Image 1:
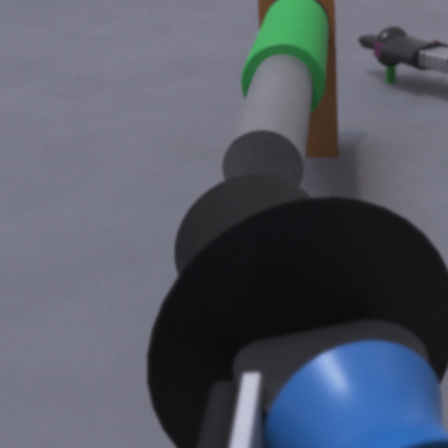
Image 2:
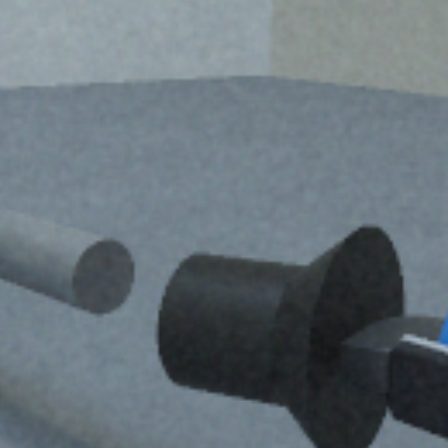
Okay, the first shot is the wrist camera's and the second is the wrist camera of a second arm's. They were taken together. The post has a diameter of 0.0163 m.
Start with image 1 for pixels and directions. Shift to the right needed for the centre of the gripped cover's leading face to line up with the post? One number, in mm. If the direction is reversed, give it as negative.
-1.0

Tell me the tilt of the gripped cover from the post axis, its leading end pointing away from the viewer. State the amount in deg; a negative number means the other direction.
6

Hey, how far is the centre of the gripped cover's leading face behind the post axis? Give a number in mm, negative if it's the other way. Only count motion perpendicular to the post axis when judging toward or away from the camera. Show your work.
Image 1: leading end at (251, 245), post at (262, 168)
Image 2: leading end at (192, 319), post at (104, 277)
Let g be the gap along the axis, d the offset away from image 1's camera, and s the offset to the right in image 1
s ≈ 1.0 mm
In image 1 it looks 13.2 mm out along the axis: 0.37 g + 0.93 d - 0.01 s = 13.2
In image 2 it looks 18.9 mm out along the axis: 0.61 g + 0.12 d + 0.78 s = 18.9
Solving: g = 29.2 mm, d = 2.6 mm
=> 2.6
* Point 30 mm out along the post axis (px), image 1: (247, 233)
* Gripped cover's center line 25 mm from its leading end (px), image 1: (291, 315)
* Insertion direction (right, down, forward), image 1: [0.02, -0.32, 0.95]
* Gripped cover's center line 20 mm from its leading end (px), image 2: (286, 334)
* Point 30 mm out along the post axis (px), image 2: (195, 307)
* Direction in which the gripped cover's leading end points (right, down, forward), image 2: [-0.81, -0.10, 0.57]
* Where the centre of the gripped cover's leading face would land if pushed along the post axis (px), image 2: (105, 289)
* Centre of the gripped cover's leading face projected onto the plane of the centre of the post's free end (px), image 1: (265, 181)
